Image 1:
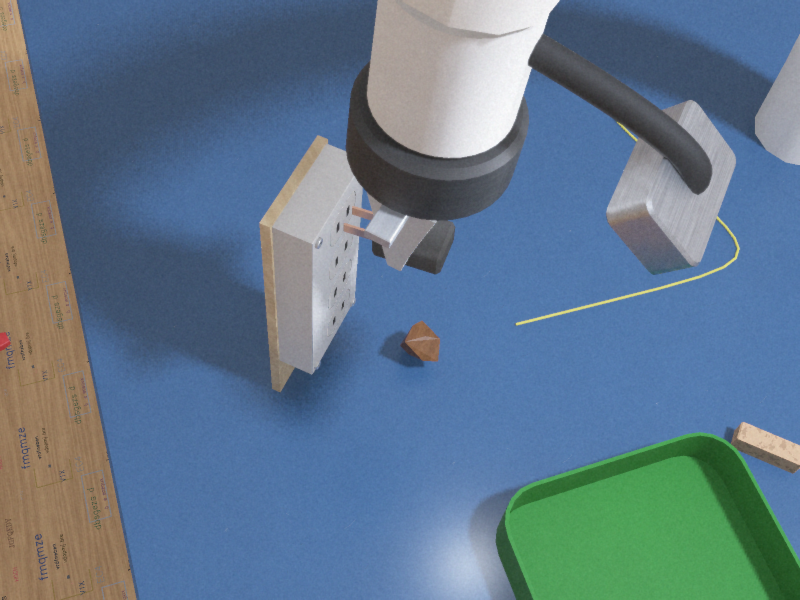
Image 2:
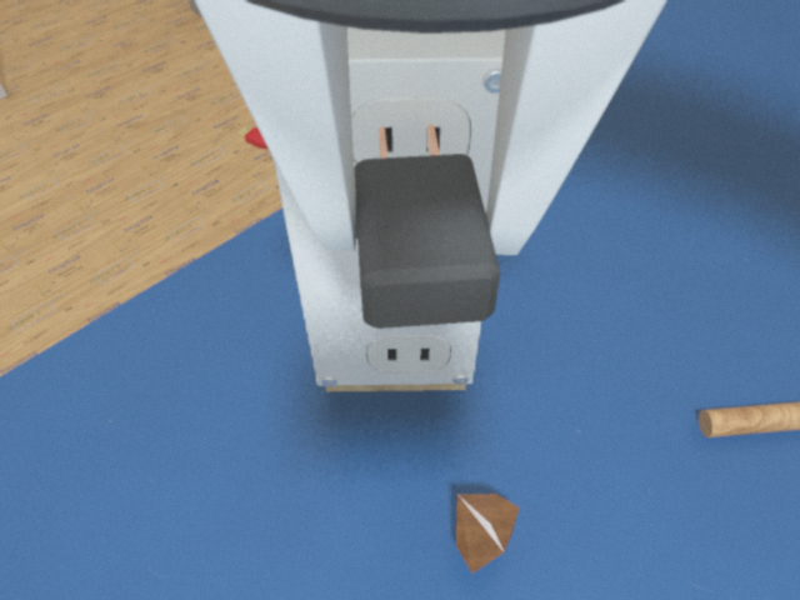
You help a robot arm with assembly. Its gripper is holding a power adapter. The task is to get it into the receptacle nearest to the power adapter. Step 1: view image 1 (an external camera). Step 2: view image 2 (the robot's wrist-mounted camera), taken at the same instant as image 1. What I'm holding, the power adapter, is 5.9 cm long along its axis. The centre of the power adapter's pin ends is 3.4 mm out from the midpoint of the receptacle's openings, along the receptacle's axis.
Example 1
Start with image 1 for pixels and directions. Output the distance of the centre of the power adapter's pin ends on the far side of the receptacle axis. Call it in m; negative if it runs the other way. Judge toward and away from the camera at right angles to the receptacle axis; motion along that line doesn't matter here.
-0.004
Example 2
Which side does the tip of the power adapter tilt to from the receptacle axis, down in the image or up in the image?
down
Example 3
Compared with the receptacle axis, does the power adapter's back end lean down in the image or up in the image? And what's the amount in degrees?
5 deg up
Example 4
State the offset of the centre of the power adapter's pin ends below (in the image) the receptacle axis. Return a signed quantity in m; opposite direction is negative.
-0.001
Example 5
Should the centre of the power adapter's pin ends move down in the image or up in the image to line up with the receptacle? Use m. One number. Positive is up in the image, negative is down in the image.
-0.001
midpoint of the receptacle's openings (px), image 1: (343, 219)
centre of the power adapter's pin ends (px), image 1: (347, 218)
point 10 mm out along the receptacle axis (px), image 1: (359, 225)
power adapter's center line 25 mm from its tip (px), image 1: (390, 231)
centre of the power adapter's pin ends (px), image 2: (406, 135)
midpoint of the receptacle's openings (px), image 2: (409, 139)
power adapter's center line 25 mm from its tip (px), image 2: (415, 196)
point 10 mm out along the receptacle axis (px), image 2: (410, 164)
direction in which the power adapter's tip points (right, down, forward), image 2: [-0.08, -0.74, 0.67]
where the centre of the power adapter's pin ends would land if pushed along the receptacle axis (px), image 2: (405, 127)
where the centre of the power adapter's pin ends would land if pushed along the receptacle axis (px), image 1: (342, 216)
